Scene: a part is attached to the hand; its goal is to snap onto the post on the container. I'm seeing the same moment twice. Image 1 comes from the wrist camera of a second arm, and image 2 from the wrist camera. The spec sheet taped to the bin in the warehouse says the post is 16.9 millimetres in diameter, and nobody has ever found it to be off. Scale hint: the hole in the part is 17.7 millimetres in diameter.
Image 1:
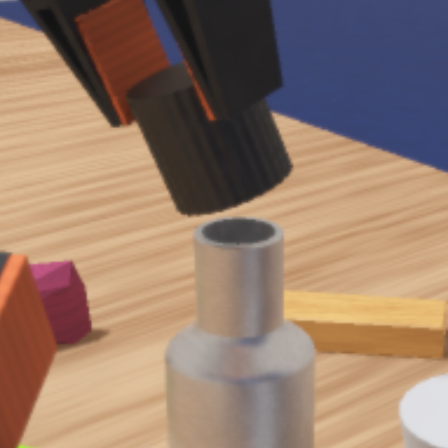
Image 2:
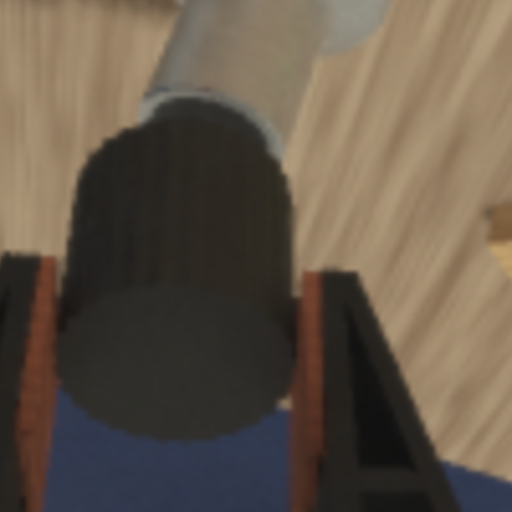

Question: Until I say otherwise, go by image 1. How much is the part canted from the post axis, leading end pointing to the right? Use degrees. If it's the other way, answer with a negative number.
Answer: 21.0
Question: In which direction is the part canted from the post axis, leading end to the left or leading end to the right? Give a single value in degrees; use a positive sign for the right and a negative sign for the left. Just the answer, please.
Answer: 21.0
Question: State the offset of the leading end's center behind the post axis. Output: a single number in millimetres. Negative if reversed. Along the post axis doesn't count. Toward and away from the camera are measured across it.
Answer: -0.6
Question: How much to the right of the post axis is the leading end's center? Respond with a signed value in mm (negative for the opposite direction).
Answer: -0.6
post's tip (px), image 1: (239, 231)
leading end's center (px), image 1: (235, 187)
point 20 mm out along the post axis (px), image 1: (237, 130)
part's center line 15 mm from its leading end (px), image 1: (203, 114)
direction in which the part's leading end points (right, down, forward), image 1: [0.28, 0.86, 0.43]
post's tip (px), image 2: (209, 138)
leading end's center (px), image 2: (183, 200)
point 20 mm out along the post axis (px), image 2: (150, 291)
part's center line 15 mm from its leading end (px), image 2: (177, 305)
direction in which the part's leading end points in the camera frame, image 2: [0.03, -0.71, 0.71]
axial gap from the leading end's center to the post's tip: 9.1 mm
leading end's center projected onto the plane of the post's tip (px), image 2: (209, 133)
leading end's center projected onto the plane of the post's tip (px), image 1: (235, 232)
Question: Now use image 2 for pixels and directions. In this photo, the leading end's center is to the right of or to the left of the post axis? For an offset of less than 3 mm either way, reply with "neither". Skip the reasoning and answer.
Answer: neither
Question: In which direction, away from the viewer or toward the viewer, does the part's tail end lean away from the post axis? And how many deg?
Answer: 17.4° toward
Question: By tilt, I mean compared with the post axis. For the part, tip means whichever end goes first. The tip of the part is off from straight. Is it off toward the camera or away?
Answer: away
